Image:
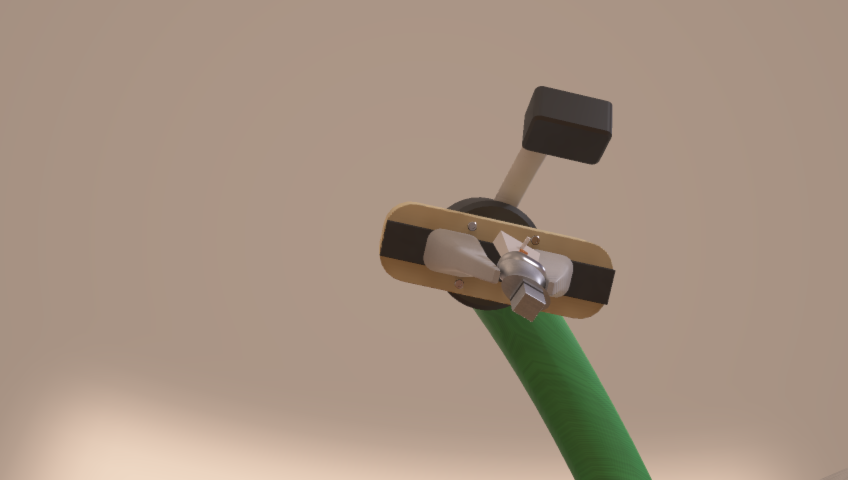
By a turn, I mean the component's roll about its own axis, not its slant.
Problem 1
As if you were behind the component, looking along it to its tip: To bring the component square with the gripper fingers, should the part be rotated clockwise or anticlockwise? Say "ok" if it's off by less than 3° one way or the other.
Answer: Clockwise
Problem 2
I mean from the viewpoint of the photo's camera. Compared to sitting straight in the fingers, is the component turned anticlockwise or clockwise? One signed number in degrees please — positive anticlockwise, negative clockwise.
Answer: -19
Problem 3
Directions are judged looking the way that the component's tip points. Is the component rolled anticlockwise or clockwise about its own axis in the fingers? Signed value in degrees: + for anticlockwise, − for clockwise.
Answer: 19
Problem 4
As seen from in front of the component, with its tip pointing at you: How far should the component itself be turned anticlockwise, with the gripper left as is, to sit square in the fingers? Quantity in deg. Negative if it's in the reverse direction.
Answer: 19
